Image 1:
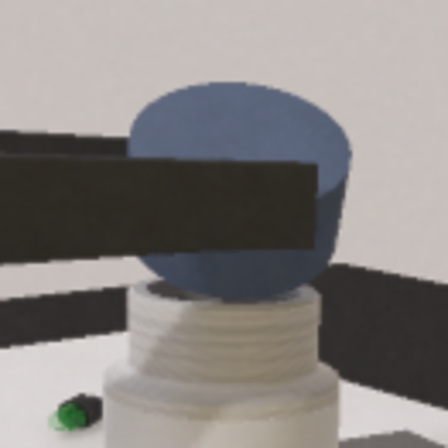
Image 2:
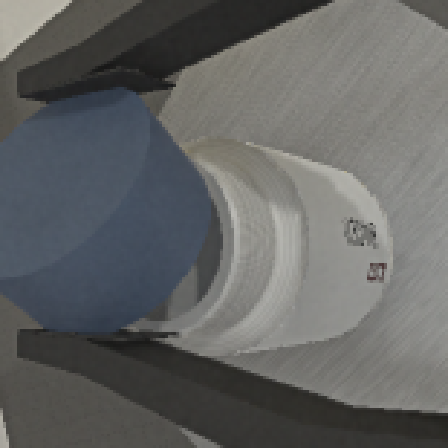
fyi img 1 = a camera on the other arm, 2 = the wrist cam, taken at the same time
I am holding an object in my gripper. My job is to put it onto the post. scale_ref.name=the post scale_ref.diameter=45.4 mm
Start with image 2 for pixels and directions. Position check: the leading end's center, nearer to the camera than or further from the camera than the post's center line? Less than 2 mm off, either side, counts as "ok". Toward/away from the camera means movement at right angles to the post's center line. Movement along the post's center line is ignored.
ok
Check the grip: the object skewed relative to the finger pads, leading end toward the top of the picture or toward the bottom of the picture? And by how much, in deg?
31° down
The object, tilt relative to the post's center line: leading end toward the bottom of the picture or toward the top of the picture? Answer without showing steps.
Down
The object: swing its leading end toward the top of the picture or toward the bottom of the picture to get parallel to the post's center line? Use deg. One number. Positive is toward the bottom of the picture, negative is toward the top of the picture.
-31
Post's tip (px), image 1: (224, 289)
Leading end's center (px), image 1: (231, 228)
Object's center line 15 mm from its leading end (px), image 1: (236, 177)
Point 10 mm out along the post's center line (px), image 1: (225, 247)
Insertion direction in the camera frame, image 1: [-0.06, 0.98, 0.18]
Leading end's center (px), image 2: (113, 241)
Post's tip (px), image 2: (157, 242)
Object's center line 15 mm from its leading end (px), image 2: (74, 202)
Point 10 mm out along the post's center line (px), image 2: (129, 241)
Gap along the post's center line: 14.3 mm
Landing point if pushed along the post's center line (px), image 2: (152, 244)
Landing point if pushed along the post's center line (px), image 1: (229, 289)
